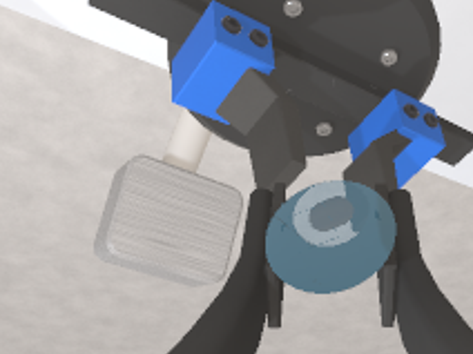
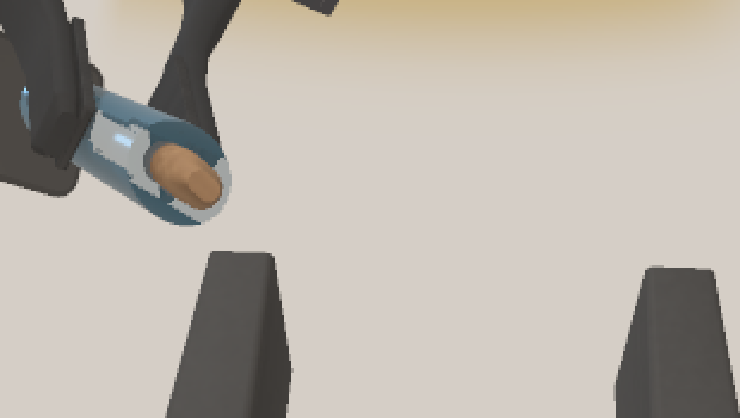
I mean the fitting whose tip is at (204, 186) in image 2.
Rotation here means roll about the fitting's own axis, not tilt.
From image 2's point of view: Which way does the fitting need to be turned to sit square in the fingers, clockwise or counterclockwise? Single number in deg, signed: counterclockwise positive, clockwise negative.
21

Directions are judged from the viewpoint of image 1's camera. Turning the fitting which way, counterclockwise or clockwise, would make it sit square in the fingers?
clockwise

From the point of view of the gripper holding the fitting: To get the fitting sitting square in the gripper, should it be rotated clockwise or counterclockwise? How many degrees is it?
clockwise, 21°

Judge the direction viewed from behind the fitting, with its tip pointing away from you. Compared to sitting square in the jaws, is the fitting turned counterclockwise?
yes
